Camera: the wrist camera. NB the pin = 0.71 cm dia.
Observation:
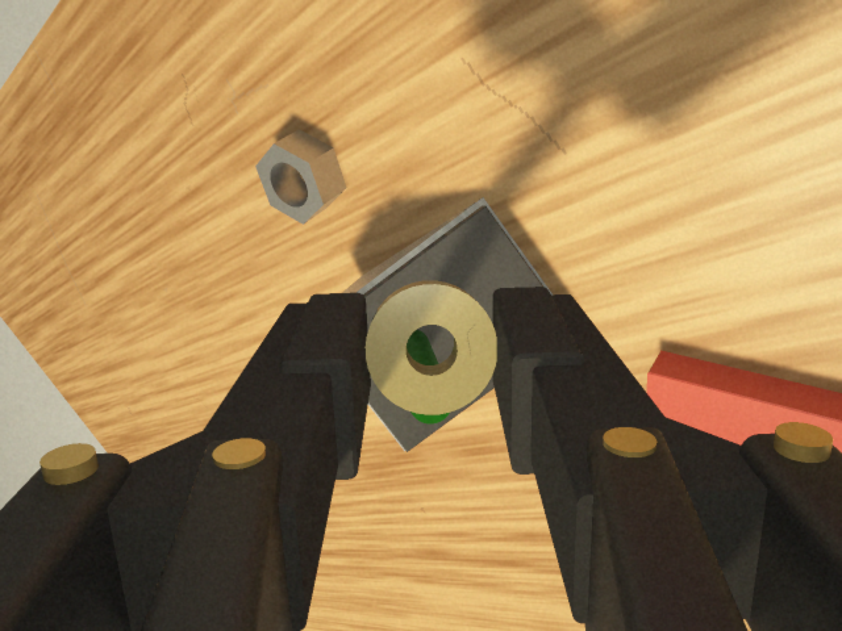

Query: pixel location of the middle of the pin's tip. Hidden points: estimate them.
(430, 402)

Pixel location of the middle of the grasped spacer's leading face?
(429, 341)

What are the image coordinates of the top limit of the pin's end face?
(430, 380)

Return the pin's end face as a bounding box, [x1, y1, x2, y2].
[408, 380, 452, 423]

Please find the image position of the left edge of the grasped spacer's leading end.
(368, 342)

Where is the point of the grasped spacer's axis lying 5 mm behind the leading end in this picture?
(431, 346)

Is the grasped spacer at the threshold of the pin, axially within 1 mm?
Yes

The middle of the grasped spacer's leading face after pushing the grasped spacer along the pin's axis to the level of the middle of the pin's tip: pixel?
(429, 341)

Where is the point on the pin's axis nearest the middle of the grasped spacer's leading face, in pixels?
(431, 403)

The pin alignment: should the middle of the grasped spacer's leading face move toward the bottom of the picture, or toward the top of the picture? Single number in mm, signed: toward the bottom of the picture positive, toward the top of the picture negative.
9.9

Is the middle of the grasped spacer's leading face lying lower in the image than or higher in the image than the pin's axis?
Higher
